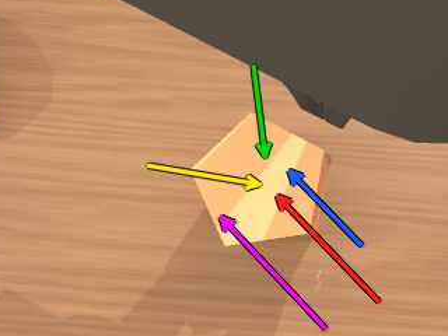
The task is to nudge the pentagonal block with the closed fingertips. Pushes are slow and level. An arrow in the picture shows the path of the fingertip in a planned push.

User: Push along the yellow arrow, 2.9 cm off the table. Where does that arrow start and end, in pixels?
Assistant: From (148, 165) to (258, 184)

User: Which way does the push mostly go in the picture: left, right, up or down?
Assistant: right

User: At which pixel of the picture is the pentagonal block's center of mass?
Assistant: (270, 186)

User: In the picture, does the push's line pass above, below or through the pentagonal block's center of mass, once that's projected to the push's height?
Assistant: Through it

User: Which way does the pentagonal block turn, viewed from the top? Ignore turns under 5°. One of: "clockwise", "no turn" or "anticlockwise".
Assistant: no turn
